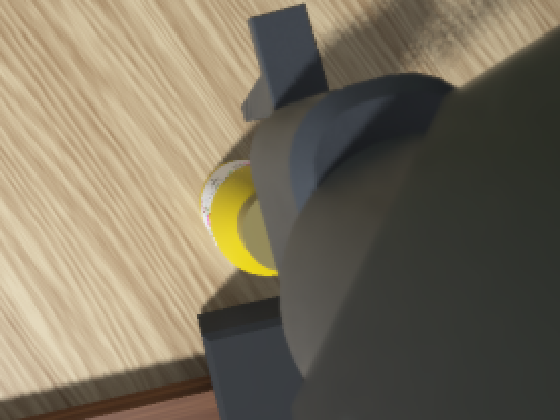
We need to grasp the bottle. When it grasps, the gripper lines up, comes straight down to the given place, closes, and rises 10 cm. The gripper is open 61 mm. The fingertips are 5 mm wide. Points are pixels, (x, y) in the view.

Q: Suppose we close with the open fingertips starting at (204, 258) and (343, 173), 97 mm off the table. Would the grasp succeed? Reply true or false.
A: true
